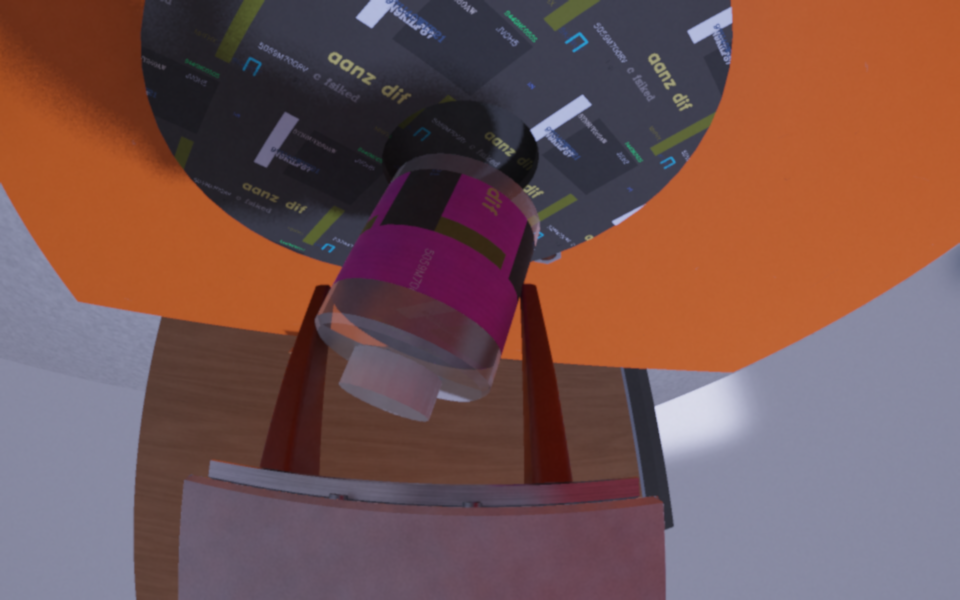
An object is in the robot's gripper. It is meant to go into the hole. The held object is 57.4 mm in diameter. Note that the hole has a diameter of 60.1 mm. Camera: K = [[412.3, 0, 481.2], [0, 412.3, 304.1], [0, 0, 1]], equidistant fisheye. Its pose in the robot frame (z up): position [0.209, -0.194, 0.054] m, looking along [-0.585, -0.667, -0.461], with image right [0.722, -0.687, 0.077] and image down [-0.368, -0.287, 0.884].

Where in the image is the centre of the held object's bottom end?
x=465, y=209
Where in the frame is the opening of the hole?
x=460, y=164
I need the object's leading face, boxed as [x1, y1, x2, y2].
[399, 154, 535, 253]
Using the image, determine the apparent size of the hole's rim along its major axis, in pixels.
157 px
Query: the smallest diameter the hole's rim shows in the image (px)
113 px
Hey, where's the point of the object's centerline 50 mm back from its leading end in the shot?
x=414, y=326
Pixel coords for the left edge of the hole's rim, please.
x=383, y=172
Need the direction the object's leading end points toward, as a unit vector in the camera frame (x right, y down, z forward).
[0.30, -0.85, 0.44]
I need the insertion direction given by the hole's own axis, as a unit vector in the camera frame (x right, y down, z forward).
[-0.08, -0.88, 0.46]
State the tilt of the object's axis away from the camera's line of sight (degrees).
53°
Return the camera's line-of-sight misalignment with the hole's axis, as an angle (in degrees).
43°
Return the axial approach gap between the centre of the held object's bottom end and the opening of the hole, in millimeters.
16.3 mm
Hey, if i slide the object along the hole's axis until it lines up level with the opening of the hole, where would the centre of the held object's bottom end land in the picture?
x=463, y=178
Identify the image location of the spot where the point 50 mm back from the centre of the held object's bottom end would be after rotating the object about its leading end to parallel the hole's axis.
x=474, y=333
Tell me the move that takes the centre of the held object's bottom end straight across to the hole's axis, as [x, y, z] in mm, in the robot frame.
[4.8, 5.8, 0.0]
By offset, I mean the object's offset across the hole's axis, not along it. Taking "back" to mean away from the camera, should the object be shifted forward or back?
forward
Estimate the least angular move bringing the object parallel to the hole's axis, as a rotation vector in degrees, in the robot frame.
[15, 16, 0]
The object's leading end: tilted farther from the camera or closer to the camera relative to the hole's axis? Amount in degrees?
0°
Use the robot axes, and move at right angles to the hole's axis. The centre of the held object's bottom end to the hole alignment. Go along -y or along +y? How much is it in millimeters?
+y, 5.8 mm
